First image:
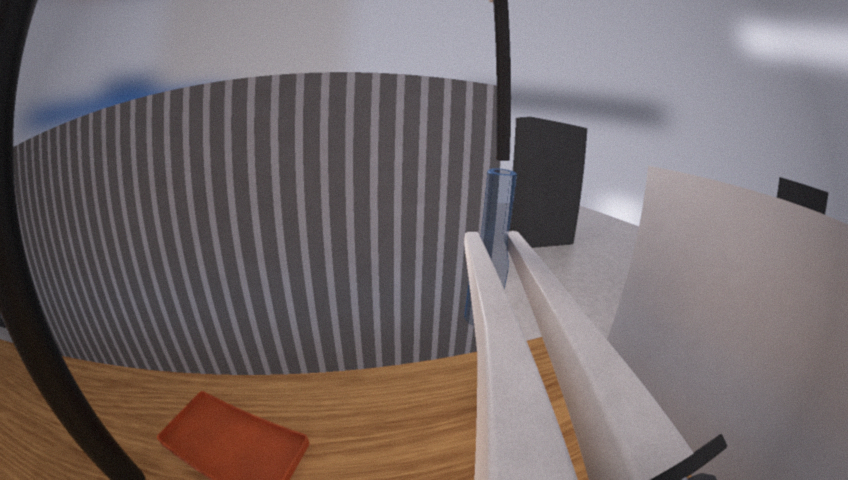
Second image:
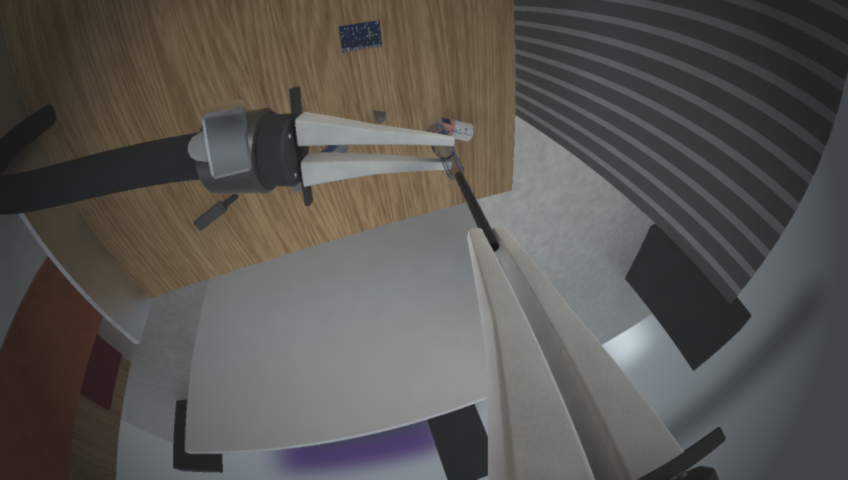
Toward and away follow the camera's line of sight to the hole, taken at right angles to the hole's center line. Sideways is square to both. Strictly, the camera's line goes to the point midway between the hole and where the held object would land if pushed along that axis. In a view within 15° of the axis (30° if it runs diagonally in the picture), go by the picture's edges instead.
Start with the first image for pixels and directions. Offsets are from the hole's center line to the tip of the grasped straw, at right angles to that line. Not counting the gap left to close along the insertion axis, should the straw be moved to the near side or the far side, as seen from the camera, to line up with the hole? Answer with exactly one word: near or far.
near

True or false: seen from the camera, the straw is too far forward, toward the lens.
False

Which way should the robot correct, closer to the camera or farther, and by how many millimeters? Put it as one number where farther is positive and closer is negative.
-1.3 mm

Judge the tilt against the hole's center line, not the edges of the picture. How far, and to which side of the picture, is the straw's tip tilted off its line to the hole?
4° to the right

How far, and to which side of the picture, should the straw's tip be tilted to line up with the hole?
4° to the left

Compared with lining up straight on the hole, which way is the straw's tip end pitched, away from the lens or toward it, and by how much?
Away from the lens, 4°

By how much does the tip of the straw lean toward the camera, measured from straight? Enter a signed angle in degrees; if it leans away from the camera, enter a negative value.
-4°
